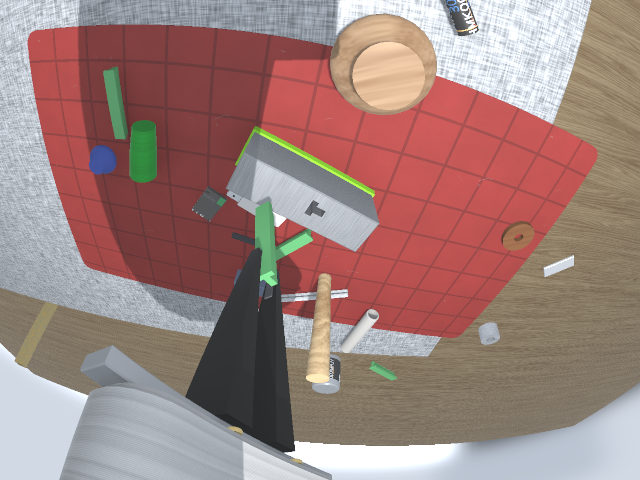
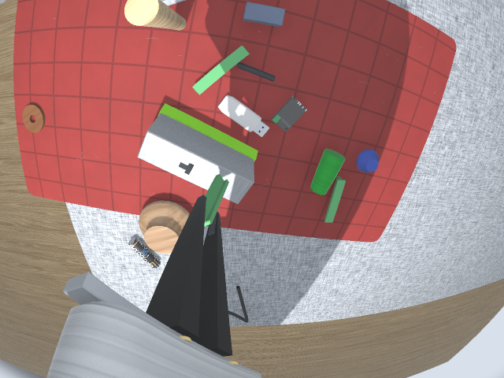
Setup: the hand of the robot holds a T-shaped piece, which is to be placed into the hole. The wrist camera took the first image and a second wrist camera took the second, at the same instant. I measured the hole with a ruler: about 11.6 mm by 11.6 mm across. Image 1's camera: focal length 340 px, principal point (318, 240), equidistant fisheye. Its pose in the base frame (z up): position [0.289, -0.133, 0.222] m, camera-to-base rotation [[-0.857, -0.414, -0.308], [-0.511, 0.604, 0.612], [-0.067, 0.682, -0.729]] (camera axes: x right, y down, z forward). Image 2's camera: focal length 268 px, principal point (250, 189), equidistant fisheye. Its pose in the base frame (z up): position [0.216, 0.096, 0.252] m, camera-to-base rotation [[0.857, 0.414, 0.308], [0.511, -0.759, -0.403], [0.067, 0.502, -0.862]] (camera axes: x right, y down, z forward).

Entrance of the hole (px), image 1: (316, 210)
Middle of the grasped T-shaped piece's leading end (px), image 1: (266, 209)
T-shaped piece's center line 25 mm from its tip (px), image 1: (267, 236)
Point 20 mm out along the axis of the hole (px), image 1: (316, 227)
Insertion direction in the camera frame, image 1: [0.00, -0.60, 0.80]
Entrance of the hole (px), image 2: (185, 167)
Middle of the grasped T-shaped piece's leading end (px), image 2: (221, 179)
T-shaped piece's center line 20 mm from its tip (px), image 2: (215, 191)
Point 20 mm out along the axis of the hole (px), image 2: (180, 180)
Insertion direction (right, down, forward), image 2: [0.00, -0.60, 0.80]
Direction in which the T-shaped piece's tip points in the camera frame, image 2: [0.13, -0.49, 0.86]
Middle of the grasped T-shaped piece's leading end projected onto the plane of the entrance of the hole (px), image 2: (222, 173)
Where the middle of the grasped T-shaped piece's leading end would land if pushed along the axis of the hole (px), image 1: (268, 202)

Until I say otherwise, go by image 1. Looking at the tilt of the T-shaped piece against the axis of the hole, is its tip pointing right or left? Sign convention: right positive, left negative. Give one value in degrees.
-8

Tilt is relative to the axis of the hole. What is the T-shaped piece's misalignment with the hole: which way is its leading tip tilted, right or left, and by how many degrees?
Left, 8 degrees

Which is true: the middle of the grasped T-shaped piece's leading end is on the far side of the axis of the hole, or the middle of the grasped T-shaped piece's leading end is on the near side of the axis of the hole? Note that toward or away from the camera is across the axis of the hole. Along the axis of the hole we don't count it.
Near side

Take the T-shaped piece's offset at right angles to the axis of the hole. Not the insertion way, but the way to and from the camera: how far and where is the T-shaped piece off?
2.0 mm too close to the camera

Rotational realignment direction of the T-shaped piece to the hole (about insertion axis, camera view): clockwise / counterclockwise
counterclockwise

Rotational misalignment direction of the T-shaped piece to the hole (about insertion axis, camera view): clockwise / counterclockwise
clockwise

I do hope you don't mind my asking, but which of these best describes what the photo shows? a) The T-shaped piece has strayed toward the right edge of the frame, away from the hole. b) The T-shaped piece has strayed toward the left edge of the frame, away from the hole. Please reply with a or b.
b

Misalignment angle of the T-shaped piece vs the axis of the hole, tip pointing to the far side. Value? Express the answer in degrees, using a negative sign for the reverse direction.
-6

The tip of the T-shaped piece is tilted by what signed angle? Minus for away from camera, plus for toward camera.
+6°

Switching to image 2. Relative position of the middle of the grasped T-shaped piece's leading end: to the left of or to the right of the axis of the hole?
Right

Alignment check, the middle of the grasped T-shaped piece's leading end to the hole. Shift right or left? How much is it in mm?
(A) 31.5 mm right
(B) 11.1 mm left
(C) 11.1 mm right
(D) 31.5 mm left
D
